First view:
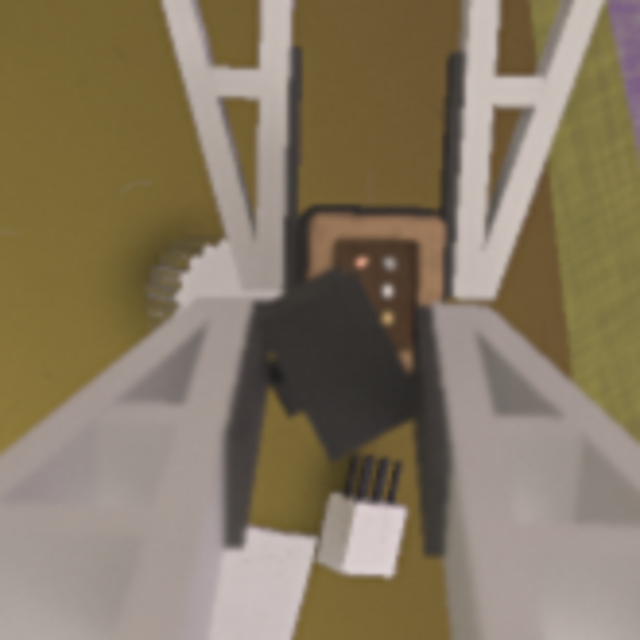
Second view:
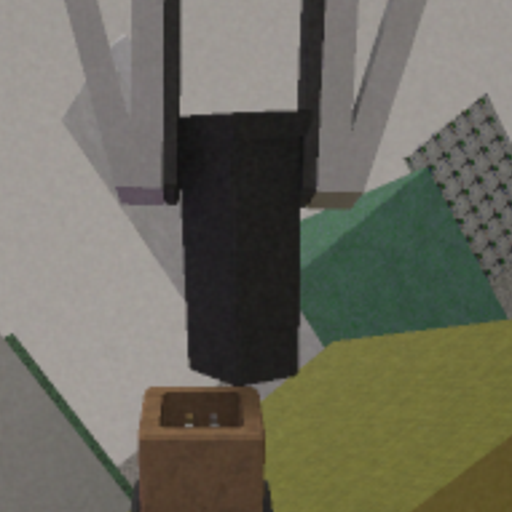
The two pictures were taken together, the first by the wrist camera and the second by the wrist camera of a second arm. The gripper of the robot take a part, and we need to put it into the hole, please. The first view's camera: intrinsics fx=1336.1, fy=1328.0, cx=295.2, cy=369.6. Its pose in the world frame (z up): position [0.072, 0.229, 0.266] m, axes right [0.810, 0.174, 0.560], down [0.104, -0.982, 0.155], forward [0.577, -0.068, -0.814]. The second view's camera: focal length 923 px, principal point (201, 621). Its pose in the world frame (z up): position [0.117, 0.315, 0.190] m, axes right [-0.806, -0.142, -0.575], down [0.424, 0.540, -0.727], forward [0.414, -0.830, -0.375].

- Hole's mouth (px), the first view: (375, 294)
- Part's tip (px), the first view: (328, 330)
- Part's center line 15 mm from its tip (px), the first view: (337, 353)
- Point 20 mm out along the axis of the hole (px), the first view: (387, 296)
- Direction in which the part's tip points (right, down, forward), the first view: [-0.02, -0.15, 0.99]
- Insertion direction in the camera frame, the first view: [0.01, -0.07, 1.00]
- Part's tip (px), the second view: (242, 372)
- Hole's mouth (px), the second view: (201, 409)
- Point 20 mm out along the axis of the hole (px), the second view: (201, 186)
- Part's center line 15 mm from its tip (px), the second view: (239, 209)
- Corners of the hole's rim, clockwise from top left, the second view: (162, 391), (240, 391), (244, 428), (158, 428)
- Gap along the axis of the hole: 2.6 mm
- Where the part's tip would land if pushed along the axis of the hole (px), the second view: (242, 397)
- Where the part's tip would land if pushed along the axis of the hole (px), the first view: (328, 329)
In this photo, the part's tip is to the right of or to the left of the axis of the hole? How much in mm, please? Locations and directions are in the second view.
4.0 mm right
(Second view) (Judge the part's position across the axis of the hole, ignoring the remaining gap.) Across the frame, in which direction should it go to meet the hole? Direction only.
left
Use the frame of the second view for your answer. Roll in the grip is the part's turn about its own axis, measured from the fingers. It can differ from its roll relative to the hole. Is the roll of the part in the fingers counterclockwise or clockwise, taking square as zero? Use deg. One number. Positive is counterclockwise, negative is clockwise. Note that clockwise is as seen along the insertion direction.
29.8
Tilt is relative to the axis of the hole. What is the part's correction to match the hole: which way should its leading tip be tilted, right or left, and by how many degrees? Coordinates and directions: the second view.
Left, 2.5 degrees
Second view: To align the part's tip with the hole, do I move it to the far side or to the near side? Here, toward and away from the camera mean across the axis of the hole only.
Near side
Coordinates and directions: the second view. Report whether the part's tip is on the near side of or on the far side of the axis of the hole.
Far side
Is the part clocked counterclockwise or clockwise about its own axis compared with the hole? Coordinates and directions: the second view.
Counterclockwise
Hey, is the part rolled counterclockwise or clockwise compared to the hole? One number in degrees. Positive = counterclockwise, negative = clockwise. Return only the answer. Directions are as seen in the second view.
30.0
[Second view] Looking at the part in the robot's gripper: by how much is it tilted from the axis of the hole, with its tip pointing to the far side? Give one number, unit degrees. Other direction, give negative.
-4.7
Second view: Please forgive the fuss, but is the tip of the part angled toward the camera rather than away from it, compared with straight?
Yes
